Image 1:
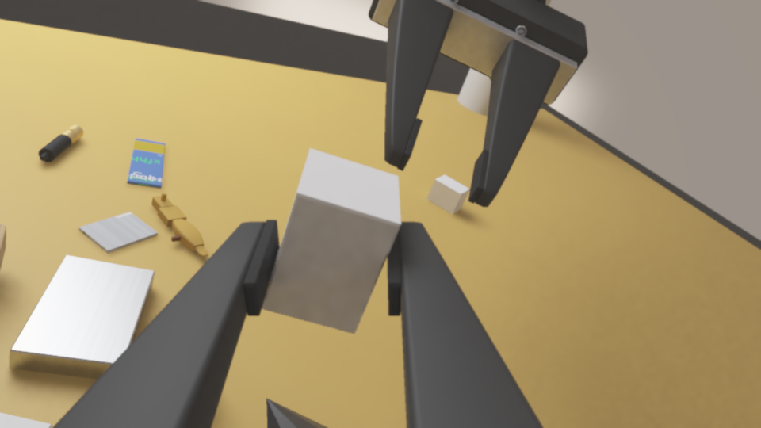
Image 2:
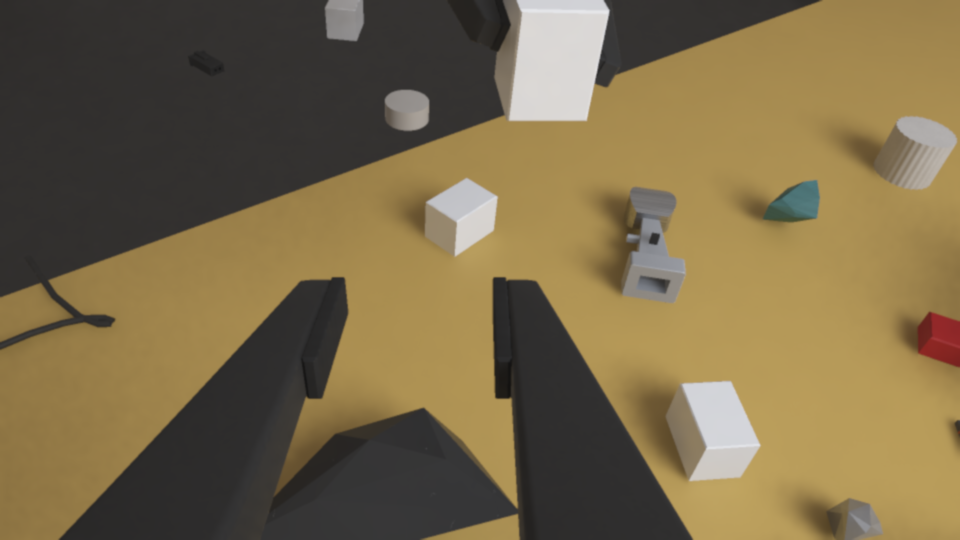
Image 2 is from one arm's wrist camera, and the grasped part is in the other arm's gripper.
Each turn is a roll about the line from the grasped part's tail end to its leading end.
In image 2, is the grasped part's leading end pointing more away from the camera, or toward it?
Toward
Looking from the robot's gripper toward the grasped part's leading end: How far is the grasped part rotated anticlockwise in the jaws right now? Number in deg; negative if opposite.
-19
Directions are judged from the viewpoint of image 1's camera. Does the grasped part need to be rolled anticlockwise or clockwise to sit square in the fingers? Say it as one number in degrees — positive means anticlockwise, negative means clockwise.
19
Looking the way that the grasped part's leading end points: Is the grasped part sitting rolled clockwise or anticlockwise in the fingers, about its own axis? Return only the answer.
Clockwise
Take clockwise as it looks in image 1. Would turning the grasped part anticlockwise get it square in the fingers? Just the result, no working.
Yes
